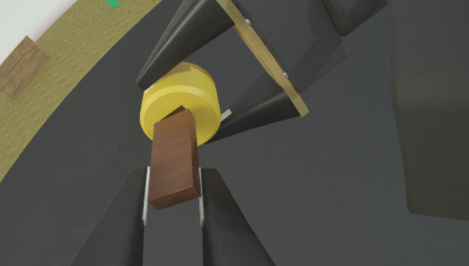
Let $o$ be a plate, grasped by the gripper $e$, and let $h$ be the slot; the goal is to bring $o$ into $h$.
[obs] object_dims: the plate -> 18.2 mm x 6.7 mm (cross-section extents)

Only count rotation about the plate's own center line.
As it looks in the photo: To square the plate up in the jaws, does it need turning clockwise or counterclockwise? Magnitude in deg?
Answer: 29 degrees clockwise
